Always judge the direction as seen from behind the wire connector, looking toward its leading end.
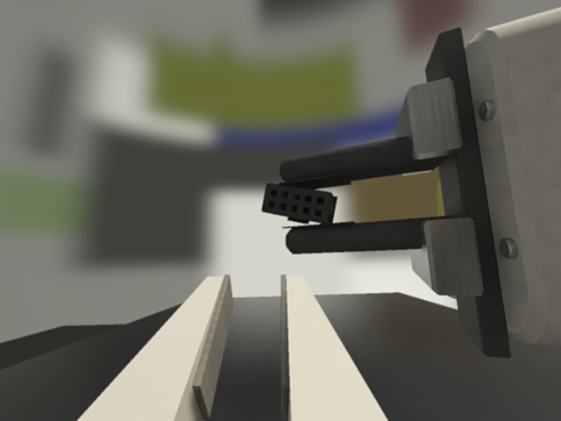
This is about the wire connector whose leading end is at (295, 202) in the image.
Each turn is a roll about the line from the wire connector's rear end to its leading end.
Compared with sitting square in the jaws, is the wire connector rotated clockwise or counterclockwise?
Counterclockwise

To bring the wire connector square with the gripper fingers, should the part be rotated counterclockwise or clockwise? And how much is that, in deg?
Clockwise, 16°
